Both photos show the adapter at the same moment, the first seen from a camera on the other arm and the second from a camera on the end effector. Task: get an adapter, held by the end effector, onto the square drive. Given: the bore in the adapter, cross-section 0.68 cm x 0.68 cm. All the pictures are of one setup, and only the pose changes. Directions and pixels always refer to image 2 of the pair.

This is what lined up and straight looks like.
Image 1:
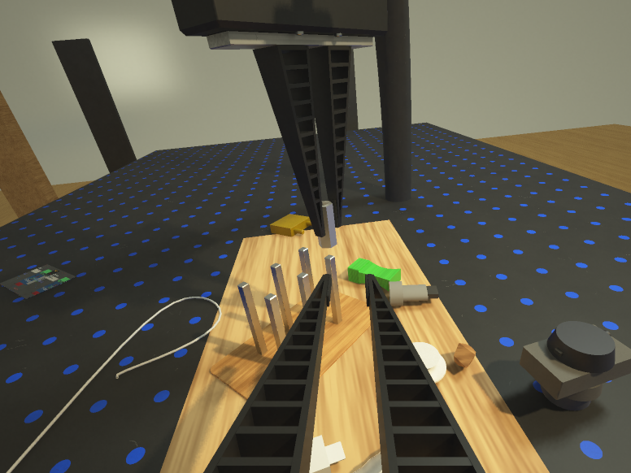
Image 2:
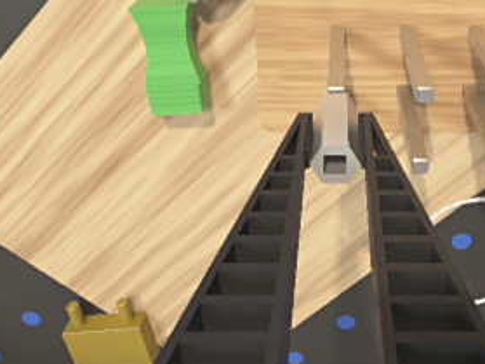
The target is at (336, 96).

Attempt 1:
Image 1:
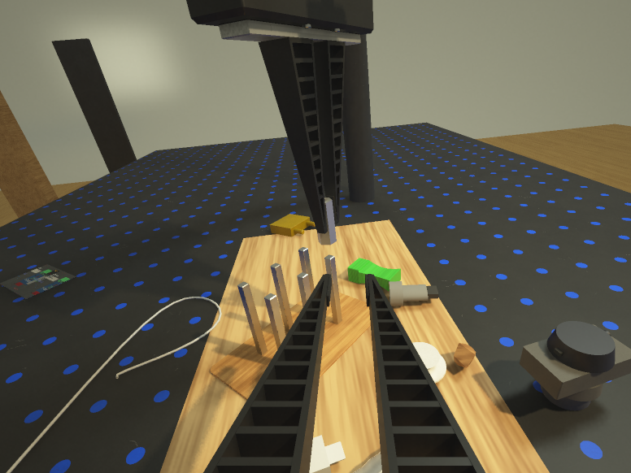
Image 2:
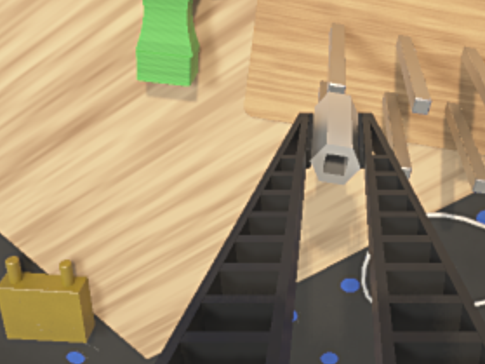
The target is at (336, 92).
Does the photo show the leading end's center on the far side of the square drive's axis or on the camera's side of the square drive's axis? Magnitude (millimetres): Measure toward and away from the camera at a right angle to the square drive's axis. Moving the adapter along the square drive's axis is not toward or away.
0.0 mm
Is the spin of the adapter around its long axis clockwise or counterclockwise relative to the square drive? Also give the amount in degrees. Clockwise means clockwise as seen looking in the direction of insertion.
0 degrees
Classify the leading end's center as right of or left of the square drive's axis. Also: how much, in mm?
right, 0.1 mm
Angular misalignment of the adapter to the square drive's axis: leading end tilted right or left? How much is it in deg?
0 degrees

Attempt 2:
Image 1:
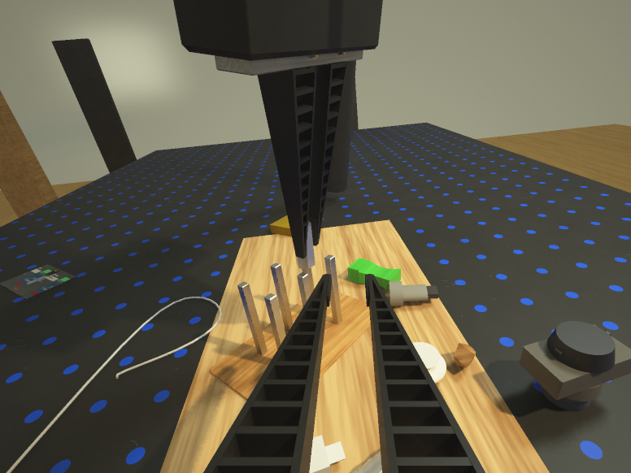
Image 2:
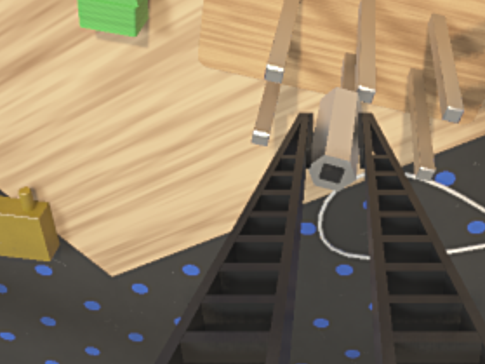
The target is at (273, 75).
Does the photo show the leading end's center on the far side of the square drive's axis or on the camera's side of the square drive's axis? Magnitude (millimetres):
far side, 4.6 mm
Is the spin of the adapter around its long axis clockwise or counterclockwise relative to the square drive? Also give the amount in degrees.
clockwise, 2 degrees
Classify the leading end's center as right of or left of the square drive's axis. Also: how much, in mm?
right, 24.7 mm
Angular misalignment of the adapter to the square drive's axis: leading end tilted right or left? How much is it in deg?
right, 3 degrees
